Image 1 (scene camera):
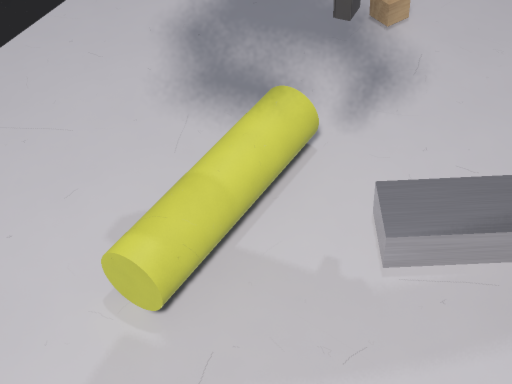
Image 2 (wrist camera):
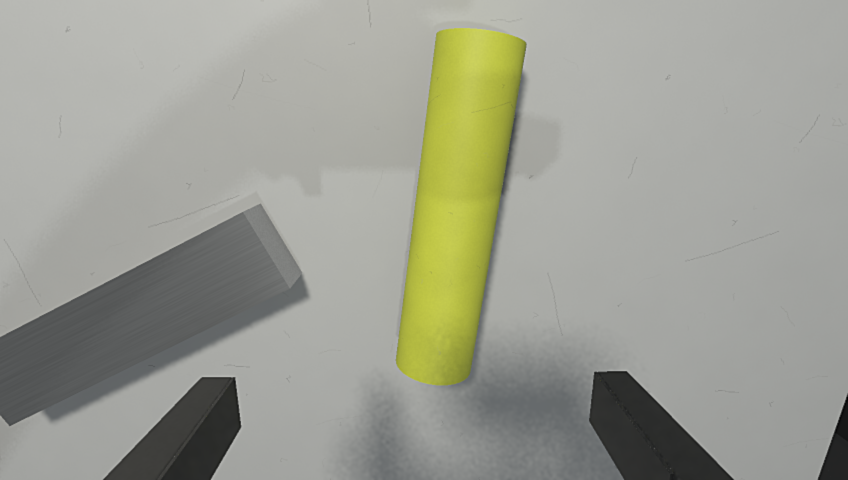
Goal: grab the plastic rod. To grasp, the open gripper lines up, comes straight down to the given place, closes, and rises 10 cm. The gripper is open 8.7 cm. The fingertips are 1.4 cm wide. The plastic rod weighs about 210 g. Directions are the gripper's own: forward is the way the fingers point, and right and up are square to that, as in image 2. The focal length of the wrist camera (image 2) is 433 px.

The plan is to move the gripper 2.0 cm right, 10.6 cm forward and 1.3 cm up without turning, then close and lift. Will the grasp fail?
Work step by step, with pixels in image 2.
Open fingertips: [366, 242] and [548, 241]
Their height above the table: 3.7 cm
Way in: clear.
The fingers overlap it by 0.5 cm from their tips.
They meet a corner or a slope.
That's too steep for friction to hold.
Answer: Yes
